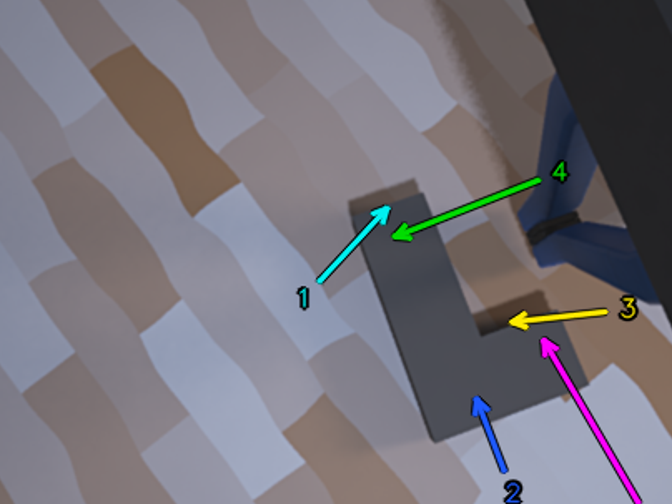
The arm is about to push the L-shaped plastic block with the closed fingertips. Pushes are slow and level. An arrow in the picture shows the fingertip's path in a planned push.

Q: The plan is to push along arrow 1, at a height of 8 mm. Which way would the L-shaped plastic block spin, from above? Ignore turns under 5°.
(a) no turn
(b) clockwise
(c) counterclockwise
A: b
